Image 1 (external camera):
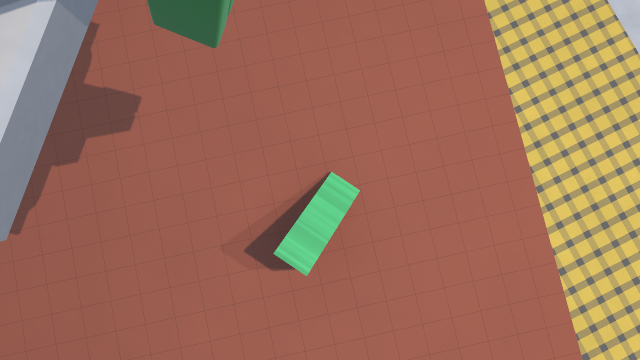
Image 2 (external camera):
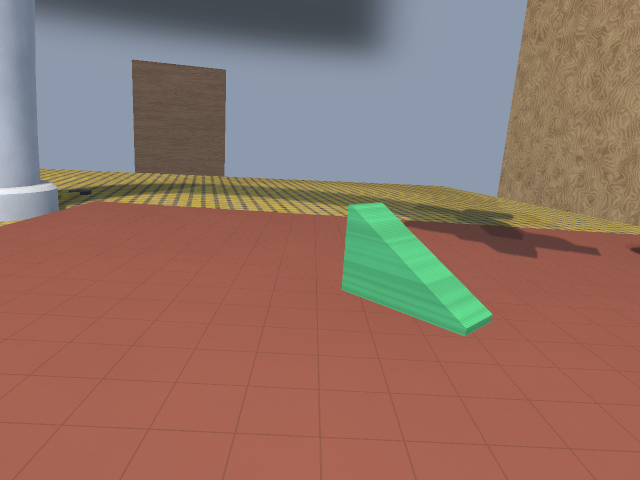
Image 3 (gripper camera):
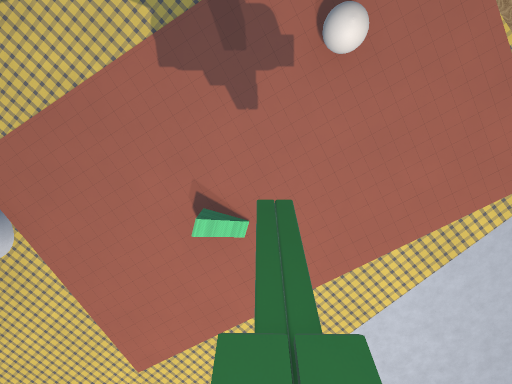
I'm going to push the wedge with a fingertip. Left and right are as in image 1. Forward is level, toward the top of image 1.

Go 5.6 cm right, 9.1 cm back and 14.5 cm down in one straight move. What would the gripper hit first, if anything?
The wedge
